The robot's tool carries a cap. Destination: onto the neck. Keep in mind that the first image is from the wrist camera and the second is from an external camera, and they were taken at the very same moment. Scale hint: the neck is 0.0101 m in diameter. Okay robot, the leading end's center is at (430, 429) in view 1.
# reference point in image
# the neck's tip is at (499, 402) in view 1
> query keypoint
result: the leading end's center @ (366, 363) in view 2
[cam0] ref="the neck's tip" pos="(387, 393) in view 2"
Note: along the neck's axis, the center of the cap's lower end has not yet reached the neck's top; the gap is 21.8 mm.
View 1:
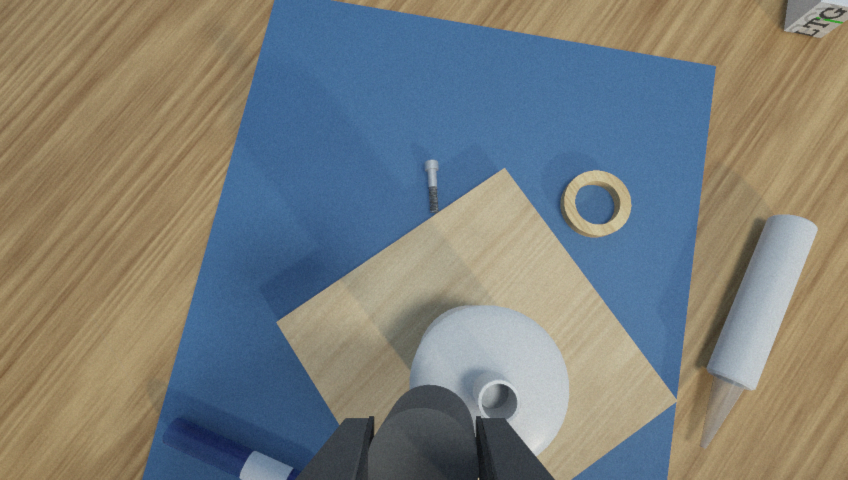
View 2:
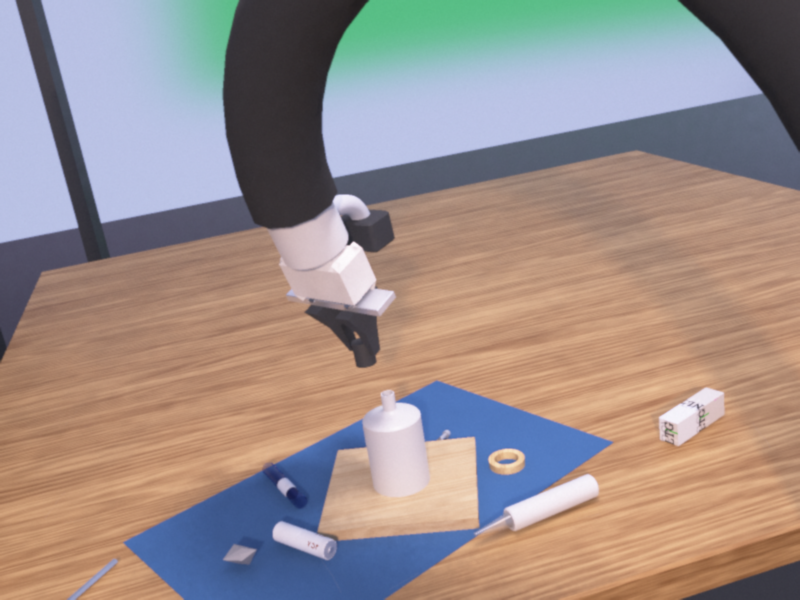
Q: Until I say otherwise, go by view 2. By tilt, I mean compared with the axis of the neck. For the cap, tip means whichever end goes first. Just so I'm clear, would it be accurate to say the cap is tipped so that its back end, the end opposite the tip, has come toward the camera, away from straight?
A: No
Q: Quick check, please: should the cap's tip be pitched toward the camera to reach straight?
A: No
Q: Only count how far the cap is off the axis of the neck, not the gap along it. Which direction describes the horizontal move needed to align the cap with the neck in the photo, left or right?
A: Right
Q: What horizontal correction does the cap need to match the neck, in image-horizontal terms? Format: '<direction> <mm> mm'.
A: right 11.6 mm
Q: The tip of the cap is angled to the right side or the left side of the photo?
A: It is angled to the right side.
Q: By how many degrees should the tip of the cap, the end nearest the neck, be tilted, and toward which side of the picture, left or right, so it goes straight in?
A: 2° to the left
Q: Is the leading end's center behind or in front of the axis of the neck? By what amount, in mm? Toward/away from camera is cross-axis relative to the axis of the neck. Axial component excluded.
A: 10.6 mm behind
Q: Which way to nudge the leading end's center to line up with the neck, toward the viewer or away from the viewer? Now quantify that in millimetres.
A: 10.6 mm toward
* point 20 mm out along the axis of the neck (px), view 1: (515, 425)
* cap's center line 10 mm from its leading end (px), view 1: (426, 446)
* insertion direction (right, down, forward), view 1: [0.02, 0.15, 0.99]
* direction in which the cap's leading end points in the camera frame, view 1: [0.07, 0.14, 0.99]
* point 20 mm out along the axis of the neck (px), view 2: (383, 369)
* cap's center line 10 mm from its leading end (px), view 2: (363, 351)
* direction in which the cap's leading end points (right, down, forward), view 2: [0.18, 0.94, 0.30]
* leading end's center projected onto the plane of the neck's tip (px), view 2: (371, 390)
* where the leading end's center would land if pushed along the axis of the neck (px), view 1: (431, 402)
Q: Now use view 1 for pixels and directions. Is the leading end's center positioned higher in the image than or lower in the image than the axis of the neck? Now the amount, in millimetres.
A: 0.2 mm lower
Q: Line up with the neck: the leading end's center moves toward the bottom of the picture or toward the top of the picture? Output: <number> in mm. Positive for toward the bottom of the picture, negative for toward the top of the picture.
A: -0.2
